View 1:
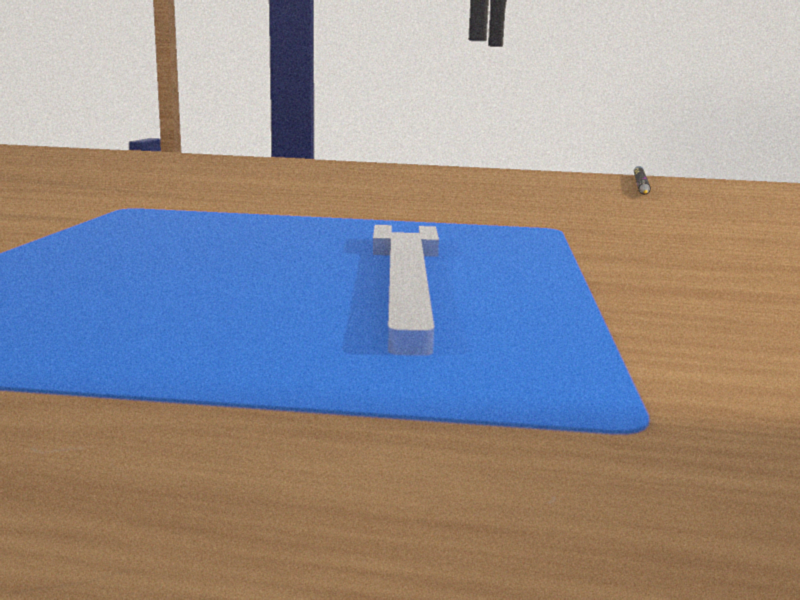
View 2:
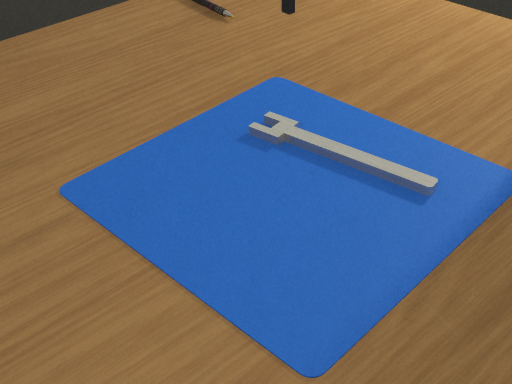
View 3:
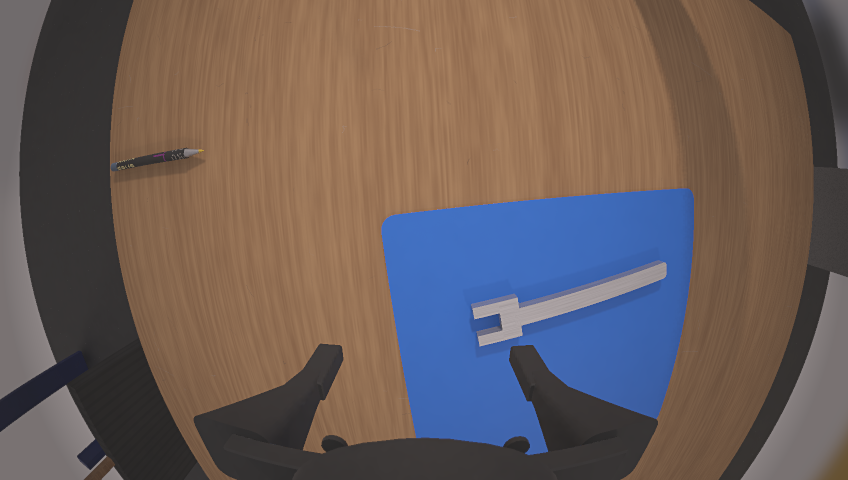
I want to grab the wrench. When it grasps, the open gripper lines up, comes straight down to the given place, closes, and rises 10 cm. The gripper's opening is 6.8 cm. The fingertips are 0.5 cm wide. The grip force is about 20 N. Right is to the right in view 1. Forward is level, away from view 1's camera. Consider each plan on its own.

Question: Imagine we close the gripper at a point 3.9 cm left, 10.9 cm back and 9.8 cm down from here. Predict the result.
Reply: A finger hits the wrench on the way in.

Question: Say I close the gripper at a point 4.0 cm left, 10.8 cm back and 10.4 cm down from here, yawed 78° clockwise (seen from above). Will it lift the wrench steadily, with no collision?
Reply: No

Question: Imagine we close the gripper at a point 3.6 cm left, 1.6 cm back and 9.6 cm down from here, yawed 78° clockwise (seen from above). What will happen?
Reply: The fingers miss it, and close on air.

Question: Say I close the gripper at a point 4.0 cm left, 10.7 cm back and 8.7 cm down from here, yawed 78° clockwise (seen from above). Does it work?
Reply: No.
